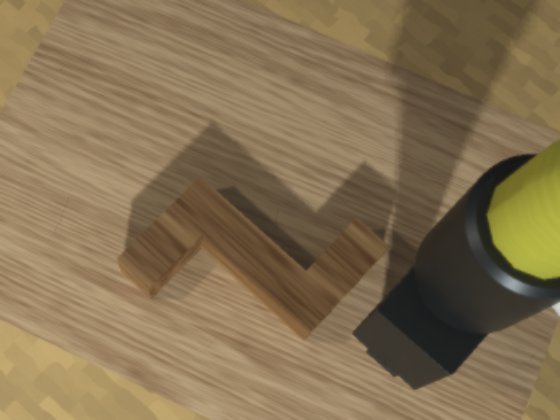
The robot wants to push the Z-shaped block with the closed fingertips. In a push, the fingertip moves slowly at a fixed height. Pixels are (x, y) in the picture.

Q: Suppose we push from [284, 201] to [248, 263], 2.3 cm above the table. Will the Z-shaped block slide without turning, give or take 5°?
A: Yes.
